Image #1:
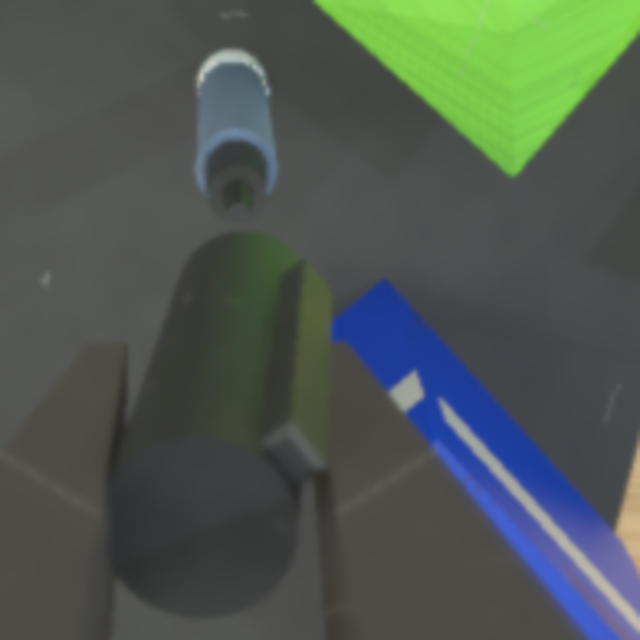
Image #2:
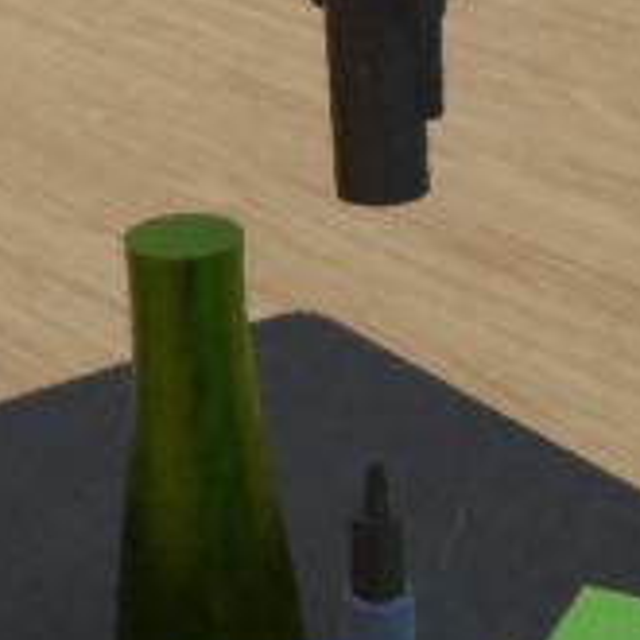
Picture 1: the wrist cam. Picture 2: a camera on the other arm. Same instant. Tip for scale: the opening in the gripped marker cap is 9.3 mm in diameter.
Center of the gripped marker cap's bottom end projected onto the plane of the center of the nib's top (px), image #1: (239, 191)
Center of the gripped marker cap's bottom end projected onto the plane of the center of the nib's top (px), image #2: (388, 453)
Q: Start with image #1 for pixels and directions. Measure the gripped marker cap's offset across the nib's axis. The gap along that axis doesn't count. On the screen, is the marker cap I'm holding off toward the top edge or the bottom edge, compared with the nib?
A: top
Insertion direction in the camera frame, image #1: [-0.01, -0.35, 0.94]
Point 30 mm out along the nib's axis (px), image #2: (370, 257)
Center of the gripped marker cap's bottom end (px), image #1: (245, 296)
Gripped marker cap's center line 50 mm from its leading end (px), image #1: (198, 526)
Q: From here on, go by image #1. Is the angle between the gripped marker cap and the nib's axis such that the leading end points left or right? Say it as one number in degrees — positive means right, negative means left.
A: 4
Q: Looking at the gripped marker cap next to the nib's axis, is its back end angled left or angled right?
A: Left
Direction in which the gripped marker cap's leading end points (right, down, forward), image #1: [0.07, -0.33, 0.94]
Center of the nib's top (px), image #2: (375, 459)
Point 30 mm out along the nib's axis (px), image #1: (243, 295)
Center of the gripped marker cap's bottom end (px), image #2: (383, 193)
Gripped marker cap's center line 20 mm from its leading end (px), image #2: (374, 40)
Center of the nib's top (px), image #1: (238, 213)
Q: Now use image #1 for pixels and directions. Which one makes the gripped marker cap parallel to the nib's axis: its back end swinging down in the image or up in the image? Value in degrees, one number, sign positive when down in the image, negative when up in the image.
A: 1
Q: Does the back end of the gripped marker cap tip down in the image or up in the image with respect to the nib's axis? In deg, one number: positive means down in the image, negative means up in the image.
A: -1
